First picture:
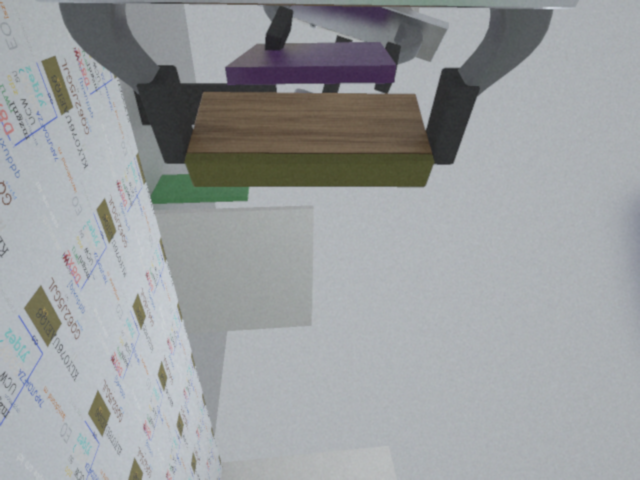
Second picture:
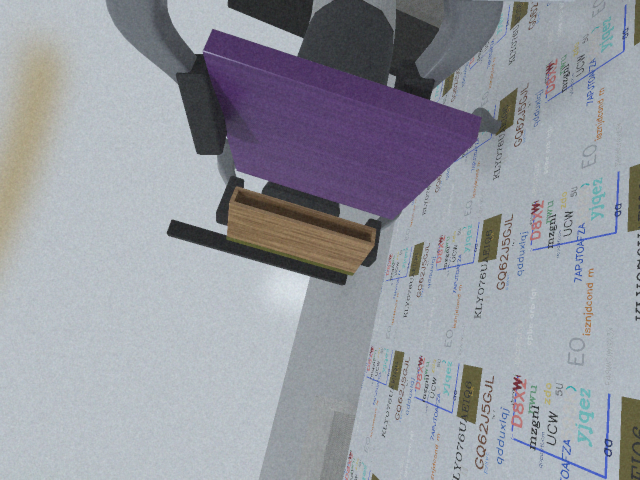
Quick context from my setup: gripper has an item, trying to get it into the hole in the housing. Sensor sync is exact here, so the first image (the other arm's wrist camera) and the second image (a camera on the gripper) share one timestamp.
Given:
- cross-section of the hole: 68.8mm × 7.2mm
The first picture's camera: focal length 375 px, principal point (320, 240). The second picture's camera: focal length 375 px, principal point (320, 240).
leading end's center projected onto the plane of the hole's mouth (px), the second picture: (303, 223)
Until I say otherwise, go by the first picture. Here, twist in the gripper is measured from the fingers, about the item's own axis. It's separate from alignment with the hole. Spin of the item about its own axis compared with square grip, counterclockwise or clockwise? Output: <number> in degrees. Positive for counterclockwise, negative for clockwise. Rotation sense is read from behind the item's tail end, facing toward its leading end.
-17
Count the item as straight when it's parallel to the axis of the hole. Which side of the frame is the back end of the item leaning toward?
Right
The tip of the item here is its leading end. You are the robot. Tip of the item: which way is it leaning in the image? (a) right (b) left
b
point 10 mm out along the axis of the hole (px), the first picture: (310, 90)
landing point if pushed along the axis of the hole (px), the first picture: (309, 117)
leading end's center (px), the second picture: (317, 188)
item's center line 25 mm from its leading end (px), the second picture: (323, 164)
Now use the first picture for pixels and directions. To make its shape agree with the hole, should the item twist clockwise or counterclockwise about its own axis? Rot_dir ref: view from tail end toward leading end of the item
counterclockwise
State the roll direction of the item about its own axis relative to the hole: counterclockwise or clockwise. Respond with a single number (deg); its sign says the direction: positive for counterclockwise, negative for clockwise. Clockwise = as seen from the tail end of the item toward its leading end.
-2
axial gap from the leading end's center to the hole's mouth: 27 mm
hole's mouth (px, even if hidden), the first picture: (310, 106)
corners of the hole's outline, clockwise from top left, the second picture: (238, 190), (372, 230), (370, 242), (234, 201)
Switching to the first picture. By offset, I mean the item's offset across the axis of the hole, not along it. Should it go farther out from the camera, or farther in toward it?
Farther in toward the camera, 4 mm.
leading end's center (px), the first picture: (309, 75)
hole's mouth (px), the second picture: (305, 216)
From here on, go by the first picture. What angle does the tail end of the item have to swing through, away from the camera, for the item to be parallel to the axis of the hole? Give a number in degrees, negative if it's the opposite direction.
-21
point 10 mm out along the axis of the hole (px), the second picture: (309, 204)
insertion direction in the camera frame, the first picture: [0.02, 0.82, -0.57]
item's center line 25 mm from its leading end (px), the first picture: (313, 64)
